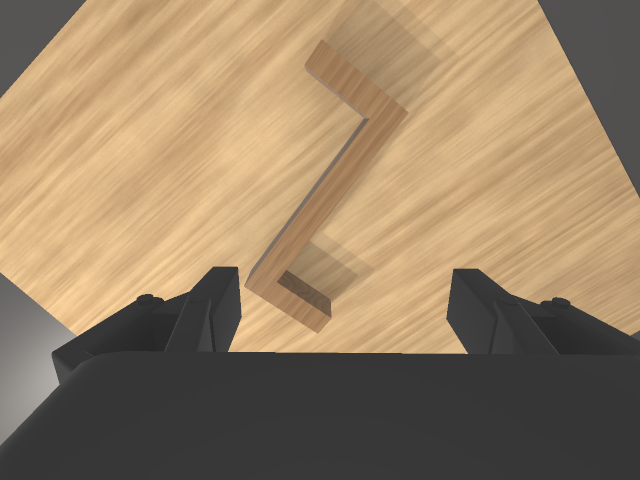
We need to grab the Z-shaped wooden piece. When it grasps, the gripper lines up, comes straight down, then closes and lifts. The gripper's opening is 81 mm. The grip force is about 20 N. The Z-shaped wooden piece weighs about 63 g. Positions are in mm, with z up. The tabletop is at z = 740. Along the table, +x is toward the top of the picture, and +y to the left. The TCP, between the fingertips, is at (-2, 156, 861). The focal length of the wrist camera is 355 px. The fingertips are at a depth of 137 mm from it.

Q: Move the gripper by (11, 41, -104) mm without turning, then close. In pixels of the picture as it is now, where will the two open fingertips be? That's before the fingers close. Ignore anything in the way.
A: (209, 202) and (333, 203)

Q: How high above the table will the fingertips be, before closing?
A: 17 mm

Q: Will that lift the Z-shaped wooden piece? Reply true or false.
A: false

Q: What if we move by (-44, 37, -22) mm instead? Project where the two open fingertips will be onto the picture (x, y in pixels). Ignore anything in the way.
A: (181, 351) and (347, 352)

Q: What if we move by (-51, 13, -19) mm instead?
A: (229, 368) and (396, 369)

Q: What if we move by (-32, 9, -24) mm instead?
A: (237, 328) and (406, 330)

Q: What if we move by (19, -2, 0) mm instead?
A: (242, 246) and (461, 248)
